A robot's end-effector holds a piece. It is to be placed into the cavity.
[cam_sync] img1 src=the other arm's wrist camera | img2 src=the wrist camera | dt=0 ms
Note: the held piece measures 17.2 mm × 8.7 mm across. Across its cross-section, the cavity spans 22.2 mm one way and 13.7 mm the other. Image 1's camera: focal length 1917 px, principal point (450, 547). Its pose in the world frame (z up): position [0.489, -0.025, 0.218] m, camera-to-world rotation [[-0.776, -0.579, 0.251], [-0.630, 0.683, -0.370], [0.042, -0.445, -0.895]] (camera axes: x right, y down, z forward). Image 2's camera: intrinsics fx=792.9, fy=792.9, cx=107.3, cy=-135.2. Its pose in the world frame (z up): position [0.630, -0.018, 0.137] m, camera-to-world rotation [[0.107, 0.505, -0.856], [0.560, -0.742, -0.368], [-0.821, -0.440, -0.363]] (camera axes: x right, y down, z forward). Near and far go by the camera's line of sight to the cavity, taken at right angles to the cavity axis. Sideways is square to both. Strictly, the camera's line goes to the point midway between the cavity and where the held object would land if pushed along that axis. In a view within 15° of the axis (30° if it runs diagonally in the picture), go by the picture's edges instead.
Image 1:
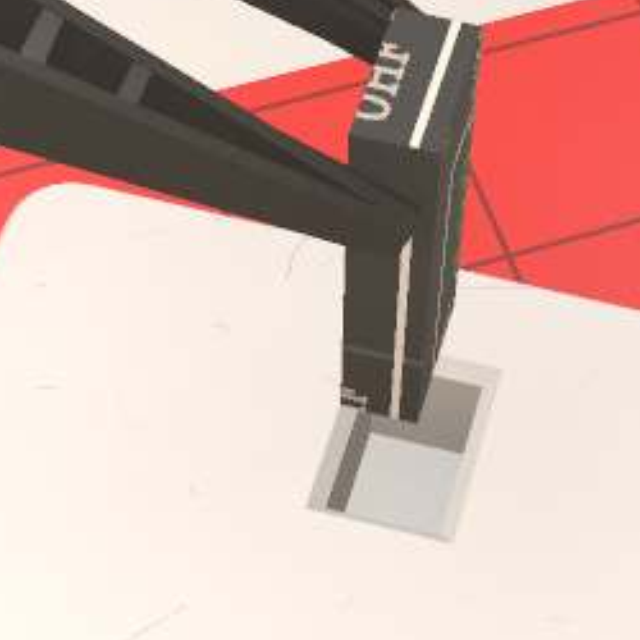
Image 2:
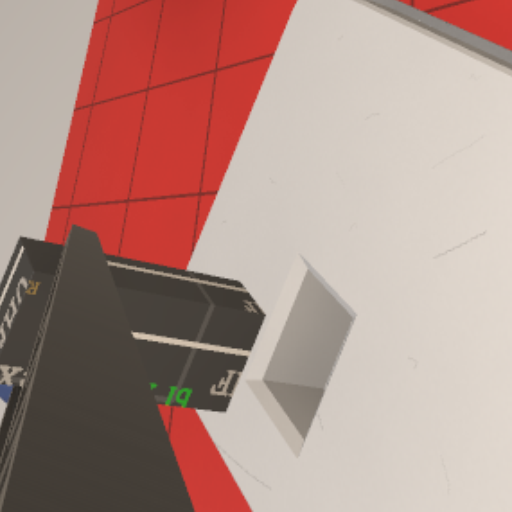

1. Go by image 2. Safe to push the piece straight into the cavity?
Yes. It's lined up and straight, so slide it straight in.
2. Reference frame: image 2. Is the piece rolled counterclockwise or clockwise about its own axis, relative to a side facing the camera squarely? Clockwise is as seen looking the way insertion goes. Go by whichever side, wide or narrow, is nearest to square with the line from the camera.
Clockwise
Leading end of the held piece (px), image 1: (398, 355)
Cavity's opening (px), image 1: (406, 436)
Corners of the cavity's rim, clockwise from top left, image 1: (374, 351), (484, 377), (440, 526), (325, 498)
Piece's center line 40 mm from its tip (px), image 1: (416, 94)
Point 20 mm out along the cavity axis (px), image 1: (415, 331)
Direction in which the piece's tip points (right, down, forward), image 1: [-0.07, 0.53, 0.85]
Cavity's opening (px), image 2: (297, 349)
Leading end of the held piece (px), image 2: (233, 345)
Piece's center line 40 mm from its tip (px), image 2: (16, 308)
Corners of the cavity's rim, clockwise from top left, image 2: (299, 267), (345, 317), (295, 439), (254, 378)
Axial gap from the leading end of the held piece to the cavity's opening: 15.0 mm
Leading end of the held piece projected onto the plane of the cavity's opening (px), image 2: (303, 356)
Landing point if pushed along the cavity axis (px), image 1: (392, 433)
